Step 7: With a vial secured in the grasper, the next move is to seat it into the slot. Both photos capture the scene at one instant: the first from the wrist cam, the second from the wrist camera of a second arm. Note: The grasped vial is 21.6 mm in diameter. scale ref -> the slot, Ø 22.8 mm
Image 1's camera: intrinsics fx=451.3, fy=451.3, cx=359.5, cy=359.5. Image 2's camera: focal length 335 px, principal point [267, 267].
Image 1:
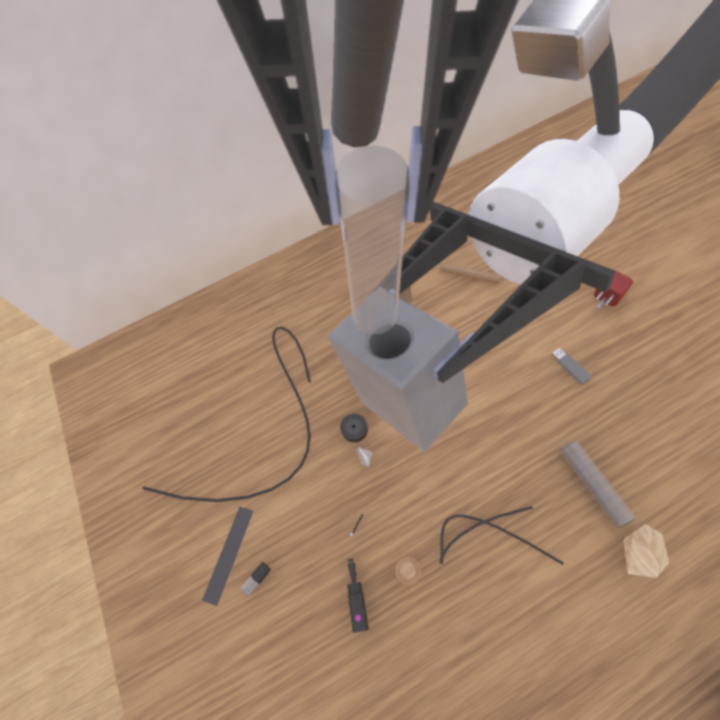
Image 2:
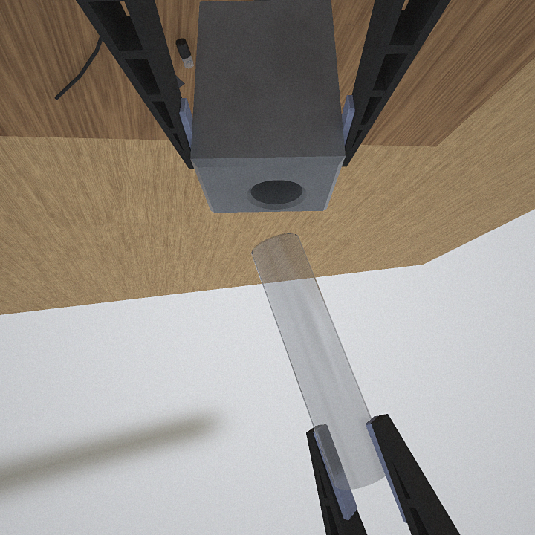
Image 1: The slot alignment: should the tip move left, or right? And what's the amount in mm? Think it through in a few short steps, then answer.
Tip at [374, 314], slot at [388, 338]
Gap along the axis ≈ 21.5 mm
Pushed straight in, it lands at [384, 340]
Its miss has a component of 5.2 px left
Scale that way ≈ 1.91 px/mm
Offset = 5.2 / 1.91 = 2.7 mm
=> Right, 2.7 mm

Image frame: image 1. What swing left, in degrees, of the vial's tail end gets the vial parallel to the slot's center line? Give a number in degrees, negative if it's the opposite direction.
8

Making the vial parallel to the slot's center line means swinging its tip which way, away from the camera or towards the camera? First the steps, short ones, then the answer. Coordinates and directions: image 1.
If it were straight, the vial would be seen about 42° from end-on
It's seen about 26° from end-on
Its tail end leans 42 - 26 = 16° towards the camera, so its tip points away from the camera
=> Towards
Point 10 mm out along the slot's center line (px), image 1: [385, 327]
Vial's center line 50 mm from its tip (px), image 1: [373, 256]
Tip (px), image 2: [274, 243]
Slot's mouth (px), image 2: [276, 196]
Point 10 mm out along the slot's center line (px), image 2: [277, 216]
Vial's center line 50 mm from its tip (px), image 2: [317, 357]
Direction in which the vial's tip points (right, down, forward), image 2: [-0.33, -0.91, 0.25]
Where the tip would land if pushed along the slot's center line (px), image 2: [273, 198]
